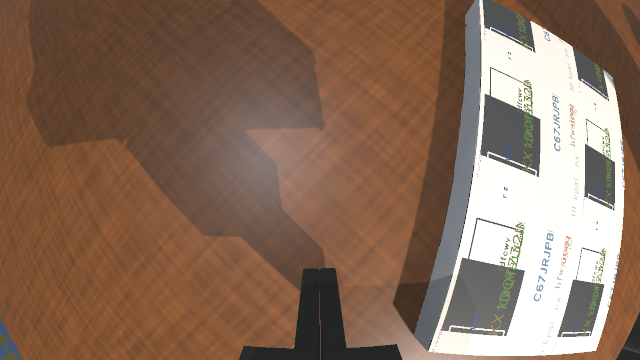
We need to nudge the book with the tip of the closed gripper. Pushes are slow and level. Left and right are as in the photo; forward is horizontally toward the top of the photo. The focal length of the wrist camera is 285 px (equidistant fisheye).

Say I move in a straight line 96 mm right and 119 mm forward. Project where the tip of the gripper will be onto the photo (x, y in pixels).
(487, 49)

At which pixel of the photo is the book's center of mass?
(557, 177)

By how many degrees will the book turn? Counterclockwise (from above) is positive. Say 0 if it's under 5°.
-11

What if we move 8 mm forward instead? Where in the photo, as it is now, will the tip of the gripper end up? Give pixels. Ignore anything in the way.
(319, 265)
